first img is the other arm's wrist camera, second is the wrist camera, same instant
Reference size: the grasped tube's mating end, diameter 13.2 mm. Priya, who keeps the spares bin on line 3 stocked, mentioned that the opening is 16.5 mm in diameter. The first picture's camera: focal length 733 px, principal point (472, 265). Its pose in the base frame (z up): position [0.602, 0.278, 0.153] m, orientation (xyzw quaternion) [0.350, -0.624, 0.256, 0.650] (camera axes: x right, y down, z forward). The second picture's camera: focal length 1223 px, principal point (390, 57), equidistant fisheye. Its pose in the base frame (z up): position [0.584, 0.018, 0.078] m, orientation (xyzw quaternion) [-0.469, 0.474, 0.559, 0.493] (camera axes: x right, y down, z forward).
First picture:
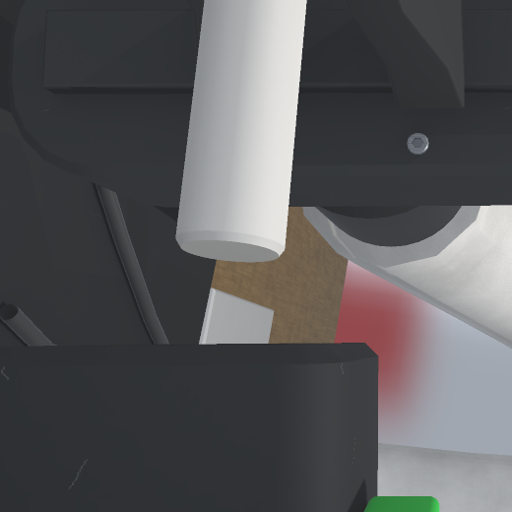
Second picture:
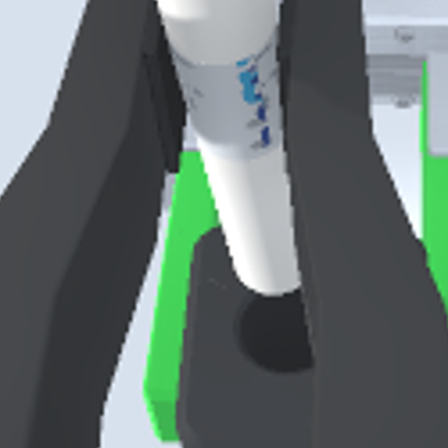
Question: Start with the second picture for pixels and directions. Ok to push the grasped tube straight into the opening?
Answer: No. Swing the grasped tube's tail end 3.2 degrees right and 6.2 degrees farther from the camera, pivoting on its tip. Shift the grasped tube 5.8 mm closer to the camera. Then slide it straight in.
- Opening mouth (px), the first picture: (229, 344)
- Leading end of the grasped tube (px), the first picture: (230, 251)
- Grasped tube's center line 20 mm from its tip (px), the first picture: (245, 105)
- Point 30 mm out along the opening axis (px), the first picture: (234, 123)
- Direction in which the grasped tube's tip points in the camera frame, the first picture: [-0.03, 0.98, -0.21]
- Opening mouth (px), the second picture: (287, 325)
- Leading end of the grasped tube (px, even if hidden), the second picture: (275, 259)
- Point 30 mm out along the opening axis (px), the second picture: (277, 225)
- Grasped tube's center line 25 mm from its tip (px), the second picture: (257, 184)
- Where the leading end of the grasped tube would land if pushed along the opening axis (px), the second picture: (279, 296)
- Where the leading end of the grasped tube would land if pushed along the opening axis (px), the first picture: (228, 344)
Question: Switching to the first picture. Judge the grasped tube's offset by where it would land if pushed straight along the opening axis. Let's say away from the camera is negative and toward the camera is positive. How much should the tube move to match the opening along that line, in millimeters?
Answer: -5.9 mm
